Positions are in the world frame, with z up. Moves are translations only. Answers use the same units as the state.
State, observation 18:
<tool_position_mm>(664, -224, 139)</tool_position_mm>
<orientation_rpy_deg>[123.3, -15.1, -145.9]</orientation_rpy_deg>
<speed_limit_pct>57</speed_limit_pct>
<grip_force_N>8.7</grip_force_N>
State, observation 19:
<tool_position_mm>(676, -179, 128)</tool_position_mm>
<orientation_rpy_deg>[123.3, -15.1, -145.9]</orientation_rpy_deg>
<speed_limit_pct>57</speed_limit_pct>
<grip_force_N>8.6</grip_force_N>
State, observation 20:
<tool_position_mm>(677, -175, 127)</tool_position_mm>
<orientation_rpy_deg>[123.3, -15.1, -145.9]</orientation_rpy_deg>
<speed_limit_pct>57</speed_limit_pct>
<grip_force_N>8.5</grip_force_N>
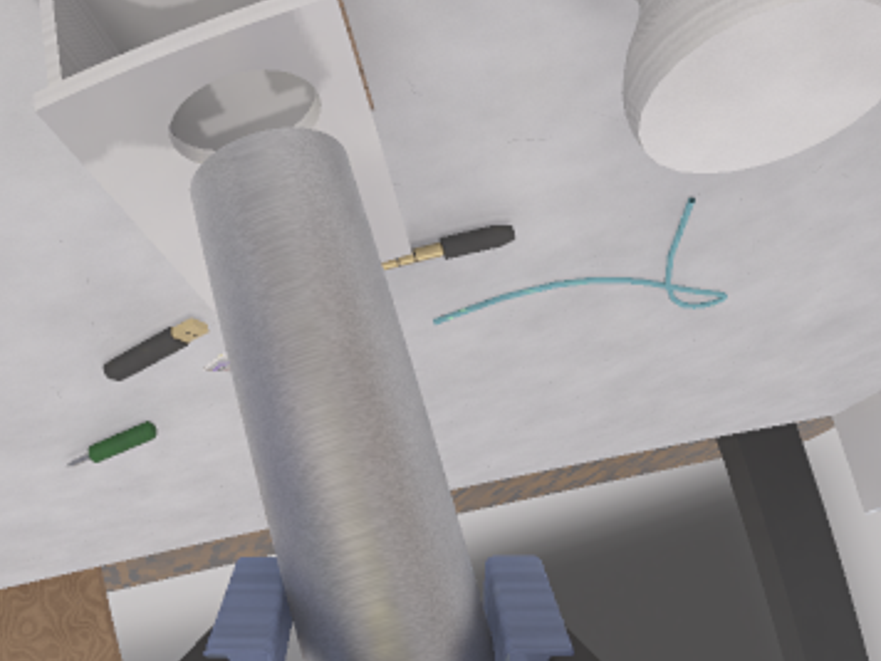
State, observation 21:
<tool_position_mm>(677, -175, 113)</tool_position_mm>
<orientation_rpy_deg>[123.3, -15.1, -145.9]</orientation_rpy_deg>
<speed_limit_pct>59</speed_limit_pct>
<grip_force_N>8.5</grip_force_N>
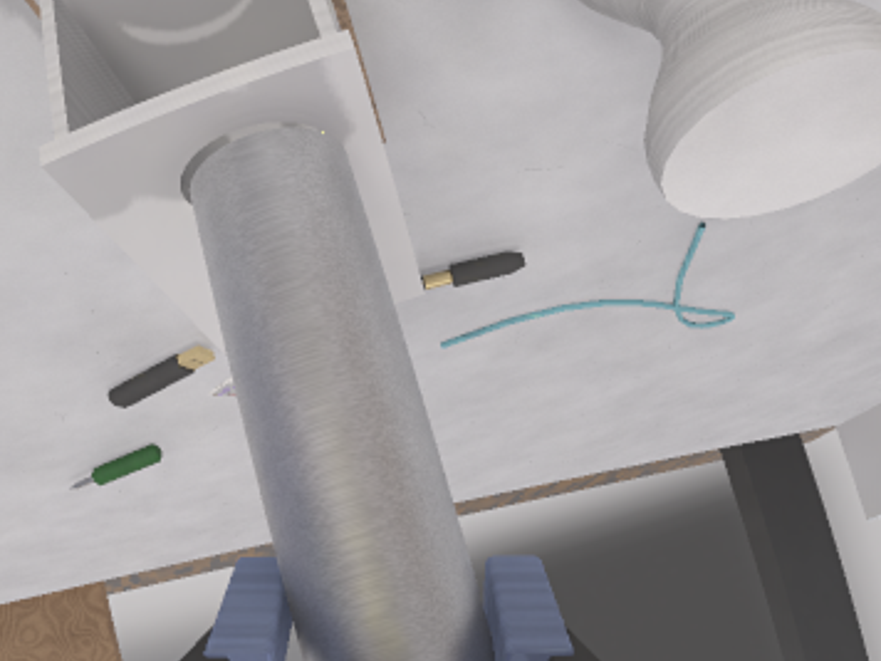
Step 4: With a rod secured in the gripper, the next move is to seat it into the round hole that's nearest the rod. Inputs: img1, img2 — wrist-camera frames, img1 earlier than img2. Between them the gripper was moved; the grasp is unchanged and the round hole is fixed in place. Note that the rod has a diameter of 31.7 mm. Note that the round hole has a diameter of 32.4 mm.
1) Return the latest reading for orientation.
[123.3, -15.1, -145.9]

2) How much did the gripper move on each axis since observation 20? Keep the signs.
(0, 0, -14)
